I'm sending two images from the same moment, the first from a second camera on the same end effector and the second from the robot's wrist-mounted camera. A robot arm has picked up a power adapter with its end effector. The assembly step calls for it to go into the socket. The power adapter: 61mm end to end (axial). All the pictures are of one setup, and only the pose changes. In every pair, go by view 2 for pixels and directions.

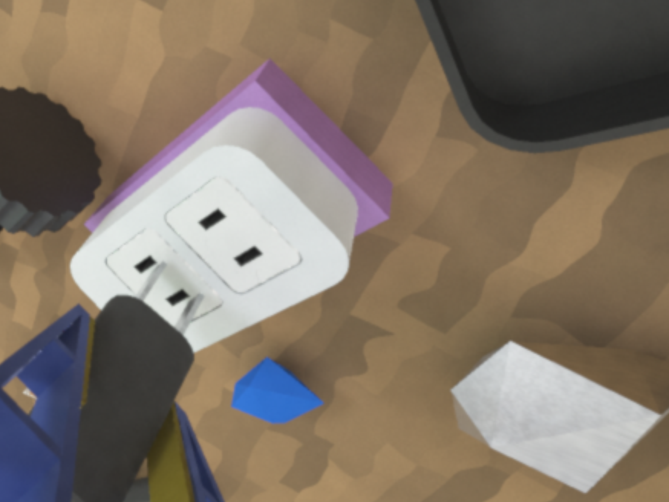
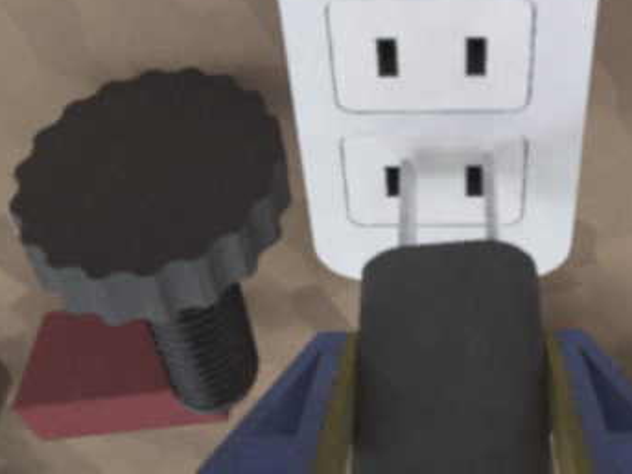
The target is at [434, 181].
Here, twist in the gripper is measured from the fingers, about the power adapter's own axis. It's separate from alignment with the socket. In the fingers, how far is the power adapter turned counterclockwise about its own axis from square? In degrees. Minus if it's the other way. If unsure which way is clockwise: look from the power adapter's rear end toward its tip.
8.2
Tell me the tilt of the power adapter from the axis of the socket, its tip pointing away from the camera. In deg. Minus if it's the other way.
-6.5

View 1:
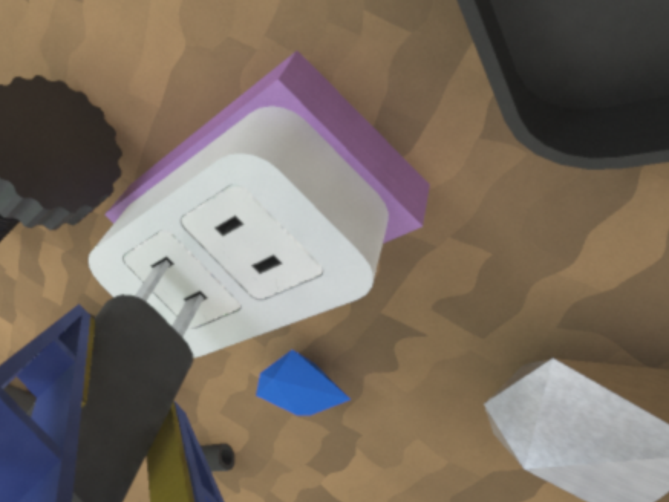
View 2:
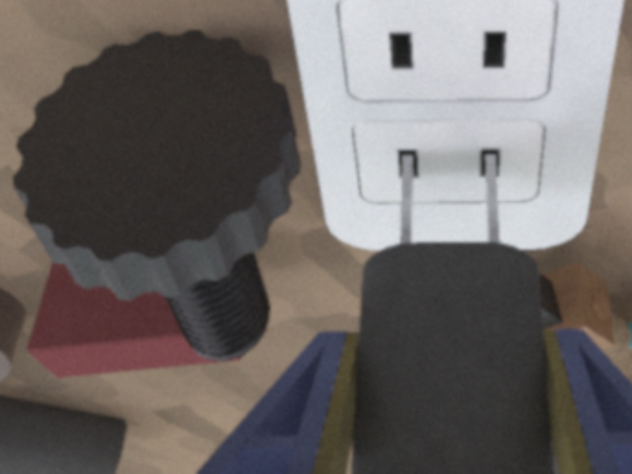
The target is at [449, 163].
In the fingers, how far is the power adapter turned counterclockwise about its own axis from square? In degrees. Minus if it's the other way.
0.0
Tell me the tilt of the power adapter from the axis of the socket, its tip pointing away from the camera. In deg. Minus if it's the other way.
0.0

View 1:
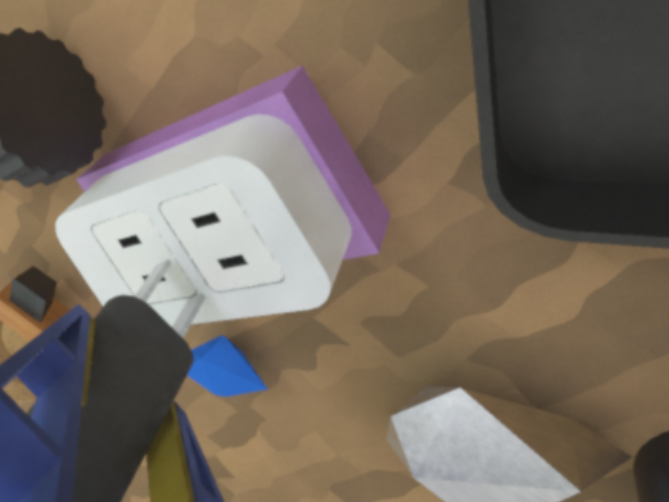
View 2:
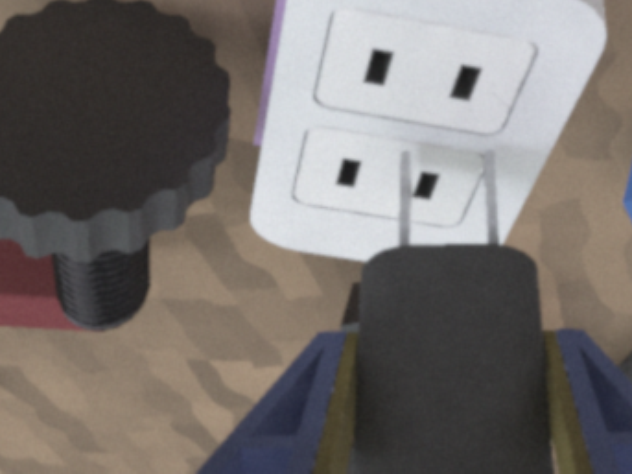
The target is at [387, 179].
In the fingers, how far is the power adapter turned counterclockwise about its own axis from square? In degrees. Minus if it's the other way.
0.1
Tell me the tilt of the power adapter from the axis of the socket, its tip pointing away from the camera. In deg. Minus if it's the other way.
-3.6
